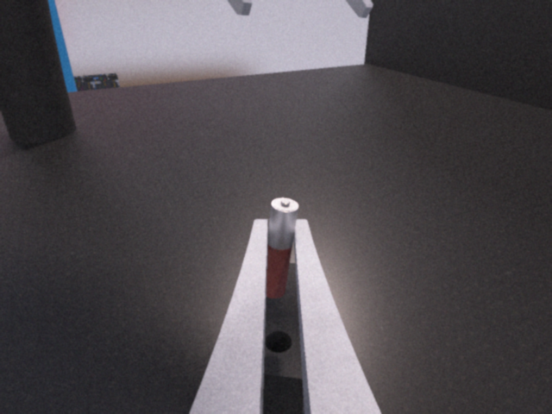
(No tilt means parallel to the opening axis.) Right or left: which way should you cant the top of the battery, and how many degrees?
Left, 6 degrees

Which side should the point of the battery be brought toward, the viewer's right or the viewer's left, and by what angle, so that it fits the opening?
The viewer's right, 6°

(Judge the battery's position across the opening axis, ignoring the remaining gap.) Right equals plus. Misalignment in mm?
-2.3 mm

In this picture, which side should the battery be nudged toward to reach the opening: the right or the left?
It should be nudged toward the right.

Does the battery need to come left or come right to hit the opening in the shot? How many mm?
Right, 2.3 mm

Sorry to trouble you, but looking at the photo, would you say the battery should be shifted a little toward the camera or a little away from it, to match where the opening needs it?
toward

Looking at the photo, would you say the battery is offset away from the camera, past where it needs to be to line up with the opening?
Yes

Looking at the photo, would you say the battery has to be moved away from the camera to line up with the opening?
No
